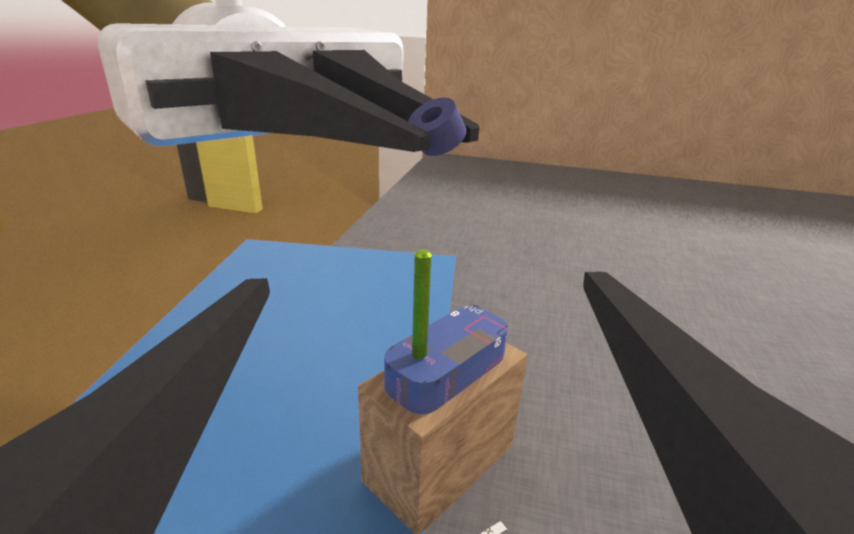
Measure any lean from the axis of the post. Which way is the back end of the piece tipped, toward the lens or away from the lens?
Toward the lens
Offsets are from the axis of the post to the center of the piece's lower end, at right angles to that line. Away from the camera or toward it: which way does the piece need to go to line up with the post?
toward
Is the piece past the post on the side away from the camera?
Yes
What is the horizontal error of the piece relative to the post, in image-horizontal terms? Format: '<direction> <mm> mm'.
right 5.8 mm
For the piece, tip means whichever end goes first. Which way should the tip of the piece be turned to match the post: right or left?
Left
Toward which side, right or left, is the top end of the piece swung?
left
